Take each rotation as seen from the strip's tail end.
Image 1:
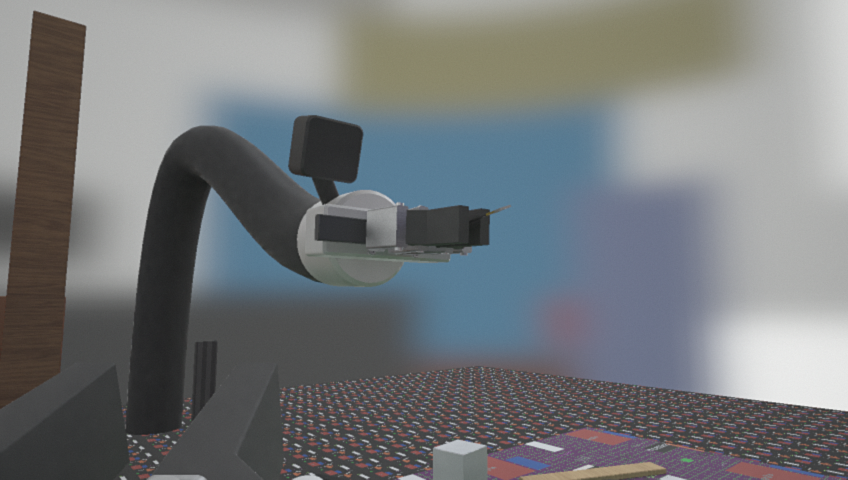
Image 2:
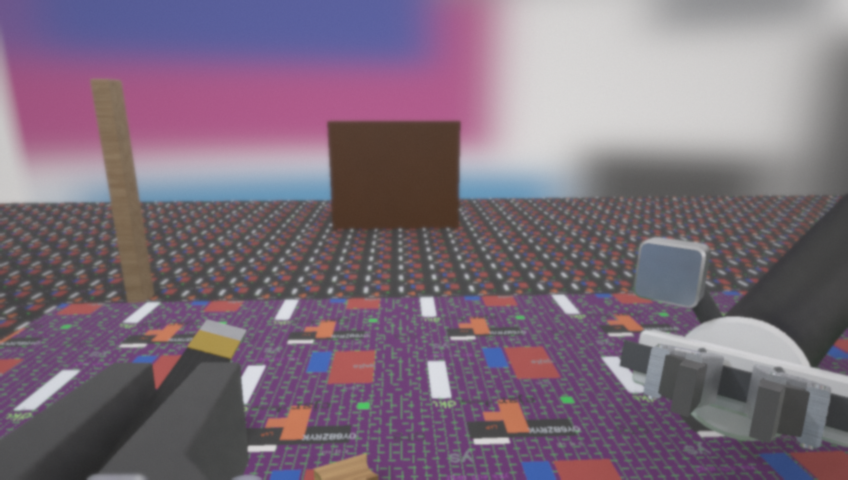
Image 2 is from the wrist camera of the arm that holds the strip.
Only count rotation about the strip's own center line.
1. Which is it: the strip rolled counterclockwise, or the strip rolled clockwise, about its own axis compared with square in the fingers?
Clockwise

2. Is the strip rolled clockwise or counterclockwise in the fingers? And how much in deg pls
Clockwise, 19 deg
